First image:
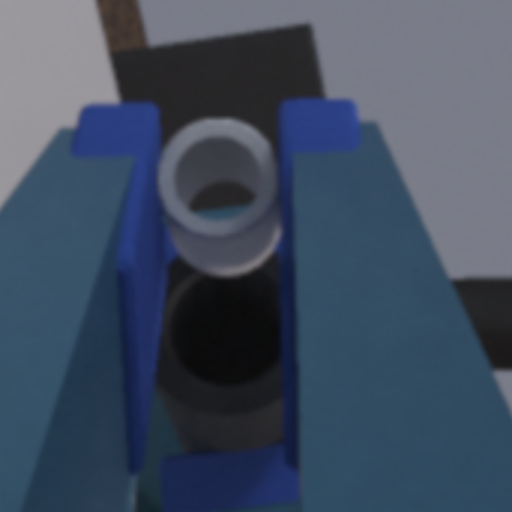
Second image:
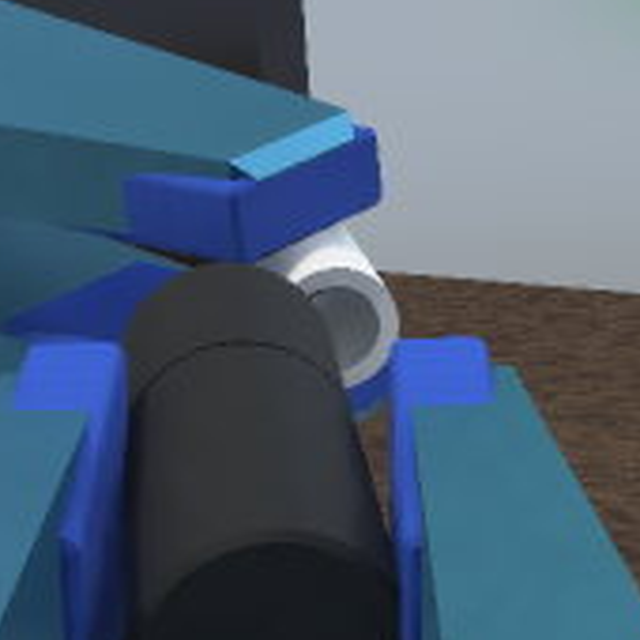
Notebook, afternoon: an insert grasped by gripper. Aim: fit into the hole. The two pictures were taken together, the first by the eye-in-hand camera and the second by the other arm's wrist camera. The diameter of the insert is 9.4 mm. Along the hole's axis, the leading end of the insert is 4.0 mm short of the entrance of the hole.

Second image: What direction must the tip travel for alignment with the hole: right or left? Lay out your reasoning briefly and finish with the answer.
Tip at (334, 329), hole at (226, 365)
Gap along the axis ≈ 4.0 mm
Pushed straight in, it lands at (340, 348)
Its miss has a component of 114.9 px right
Scale that way ≈ 14.33 px/mm
Offset = 114.9 / 14.33 = 8.0 mm
So: Left
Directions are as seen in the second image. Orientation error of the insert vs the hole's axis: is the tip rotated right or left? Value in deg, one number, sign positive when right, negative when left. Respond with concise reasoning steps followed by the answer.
Tip at (334, 329)
10 mm back along its center line: (308, 283)
If it were straight, that would be at (321, 284)
The difference has a component of 13.3 px left
At about 13.26 px/mm, that's 13.3 / 13.26 = 1.0 mm
Its back end leans asin(1.0 / 10) = 6° that way, so its tip points right
So: +6
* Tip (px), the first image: (225, 219)
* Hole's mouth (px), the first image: (228, 326)
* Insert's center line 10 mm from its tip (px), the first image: (220, 192)
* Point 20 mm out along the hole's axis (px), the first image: (212, 257)
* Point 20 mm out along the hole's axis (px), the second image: (212, 274)
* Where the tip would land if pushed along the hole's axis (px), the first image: (228, 233)
